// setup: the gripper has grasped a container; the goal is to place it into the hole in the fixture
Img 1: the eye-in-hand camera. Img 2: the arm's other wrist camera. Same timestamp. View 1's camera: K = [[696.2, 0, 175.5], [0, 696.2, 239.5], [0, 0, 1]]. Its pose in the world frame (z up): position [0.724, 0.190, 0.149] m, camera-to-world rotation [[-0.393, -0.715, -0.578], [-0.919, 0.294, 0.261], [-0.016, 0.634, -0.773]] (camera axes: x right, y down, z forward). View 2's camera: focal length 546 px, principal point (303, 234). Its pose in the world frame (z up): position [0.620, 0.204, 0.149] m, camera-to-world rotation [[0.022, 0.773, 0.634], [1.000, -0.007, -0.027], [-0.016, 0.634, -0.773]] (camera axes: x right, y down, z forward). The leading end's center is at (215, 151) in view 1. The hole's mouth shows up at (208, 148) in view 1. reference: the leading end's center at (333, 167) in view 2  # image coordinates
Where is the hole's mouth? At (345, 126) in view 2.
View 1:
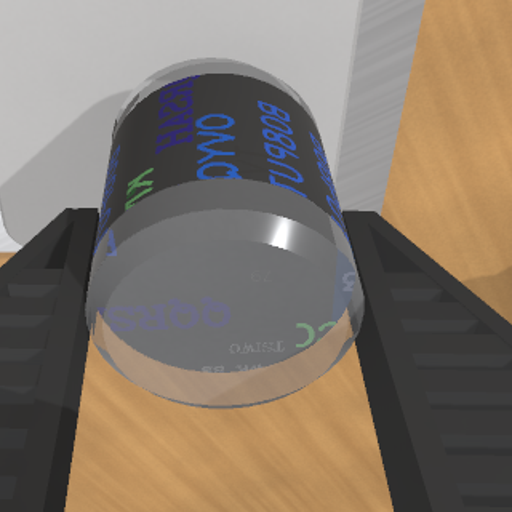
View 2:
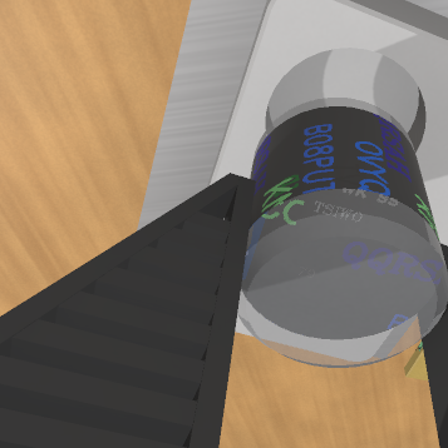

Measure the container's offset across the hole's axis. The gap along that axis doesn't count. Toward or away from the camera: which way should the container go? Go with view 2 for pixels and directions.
Toward the camera
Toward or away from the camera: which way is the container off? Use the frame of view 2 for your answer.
Away from the camera
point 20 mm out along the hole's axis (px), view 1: (212, 228)
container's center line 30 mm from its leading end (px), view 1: (222, 297)
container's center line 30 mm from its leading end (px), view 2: (339, 281)
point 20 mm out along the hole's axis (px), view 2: (350, 186)
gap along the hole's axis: 0.0080 m
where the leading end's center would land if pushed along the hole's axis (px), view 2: (332, 144)
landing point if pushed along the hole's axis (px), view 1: (213, 123)
